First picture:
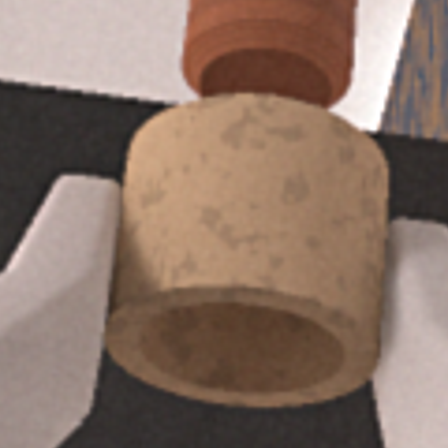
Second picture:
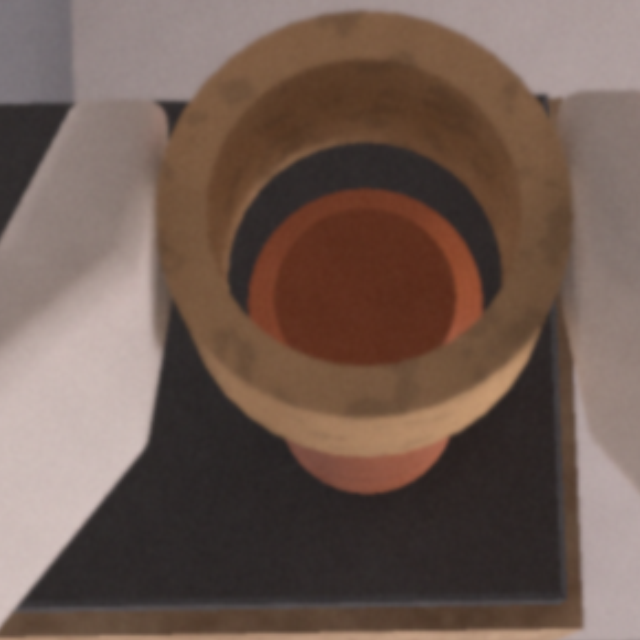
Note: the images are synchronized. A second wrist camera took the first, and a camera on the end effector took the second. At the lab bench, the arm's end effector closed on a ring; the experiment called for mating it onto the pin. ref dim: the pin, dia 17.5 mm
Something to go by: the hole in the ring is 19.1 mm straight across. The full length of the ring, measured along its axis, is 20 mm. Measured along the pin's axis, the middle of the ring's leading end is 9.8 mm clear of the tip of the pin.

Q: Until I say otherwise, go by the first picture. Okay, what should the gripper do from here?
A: It's lined up and straight, so slide it straight on.
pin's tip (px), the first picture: (265, 88)
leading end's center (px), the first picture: (258, 168)
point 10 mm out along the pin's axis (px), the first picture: (257, 172)
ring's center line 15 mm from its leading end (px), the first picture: (245, 305)
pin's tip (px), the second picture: (365, 297)
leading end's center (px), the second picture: (364, 275)
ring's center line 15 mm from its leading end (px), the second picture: (364, 227)
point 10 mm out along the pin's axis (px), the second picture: (364, 269)
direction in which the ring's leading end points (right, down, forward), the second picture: [0.02, 0.21, 0.98]
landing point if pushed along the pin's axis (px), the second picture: (365, 302)
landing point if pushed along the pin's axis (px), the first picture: (265, 86)
